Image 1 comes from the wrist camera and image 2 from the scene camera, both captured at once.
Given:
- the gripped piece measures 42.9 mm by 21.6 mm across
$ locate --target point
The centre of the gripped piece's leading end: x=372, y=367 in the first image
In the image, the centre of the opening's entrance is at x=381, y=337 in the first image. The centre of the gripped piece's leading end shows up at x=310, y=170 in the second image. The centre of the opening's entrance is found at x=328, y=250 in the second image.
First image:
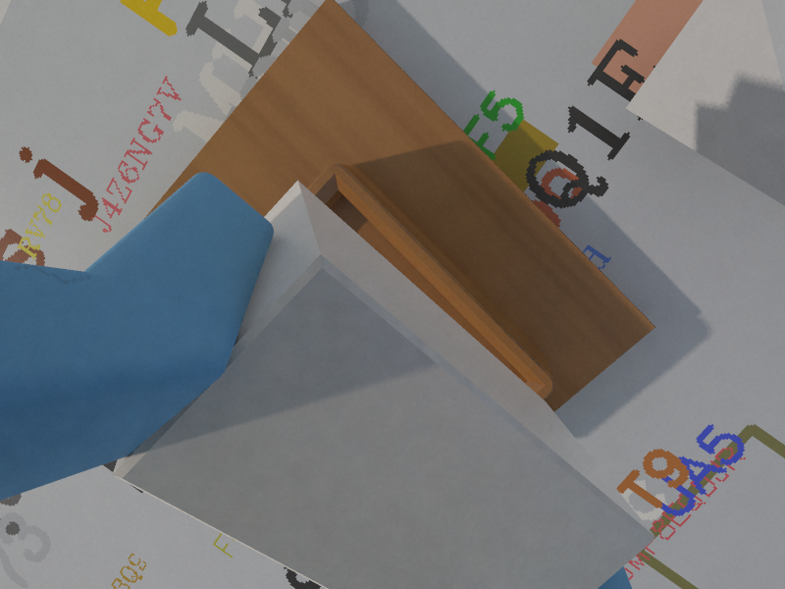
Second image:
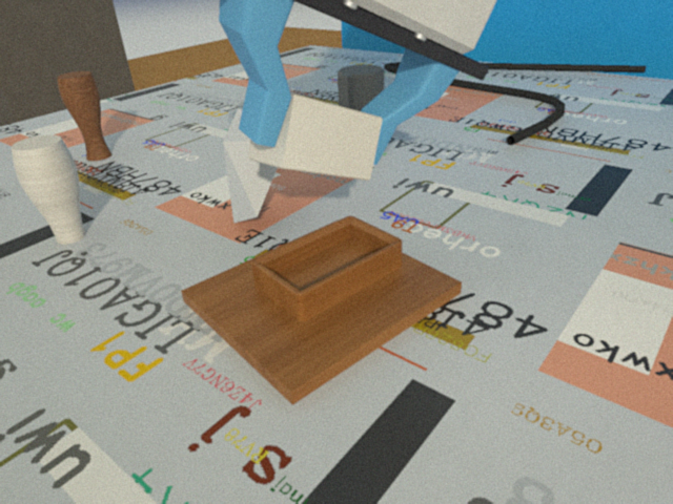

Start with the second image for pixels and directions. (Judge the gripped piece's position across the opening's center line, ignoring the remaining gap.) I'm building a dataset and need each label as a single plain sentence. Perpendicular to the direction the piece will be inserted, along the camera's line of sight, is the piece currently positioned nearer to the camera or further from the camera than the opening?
It is positioned further from the camera.
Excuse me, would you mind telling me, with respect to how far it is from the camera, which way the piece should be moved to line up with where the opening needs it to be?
Nearer the camera
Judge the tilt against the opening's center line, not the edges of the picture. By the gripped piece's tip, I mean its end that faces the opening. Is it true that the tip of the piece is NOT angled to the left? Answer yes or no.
no
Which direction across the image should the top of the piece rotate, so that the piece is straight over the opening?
Left
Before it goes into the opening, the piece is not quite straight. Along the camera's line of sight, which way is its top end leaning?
Away from the camera
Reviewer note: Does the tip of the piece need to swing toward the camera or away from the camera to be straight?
The tip needs to swing 19° away from the camera.
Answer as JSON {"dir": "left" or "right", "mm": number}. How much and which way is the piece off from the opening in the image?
{"dir": "left", "mm": 4.3}
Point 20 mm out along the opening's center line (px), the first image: x=356, y=373
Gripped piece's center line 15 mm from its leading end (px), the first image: x=400, y=443
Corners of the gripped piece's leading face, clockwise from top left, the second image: x=249, y=159, x=333, y=172, x=368, y=180, x=282, y=168
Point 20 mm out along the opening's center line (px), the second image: x=324, y=205
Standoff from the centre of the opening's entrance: 3.25 cm
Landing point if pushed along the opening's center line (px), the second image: x=317, y=244
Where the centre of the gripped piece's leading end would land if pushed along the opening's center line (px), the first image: x=408, y=310
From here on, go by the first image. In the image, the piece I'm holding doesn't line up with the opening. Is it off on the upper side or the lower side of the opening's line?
upper
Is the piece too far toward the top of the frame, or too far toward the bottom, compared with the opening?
Too far toward the top
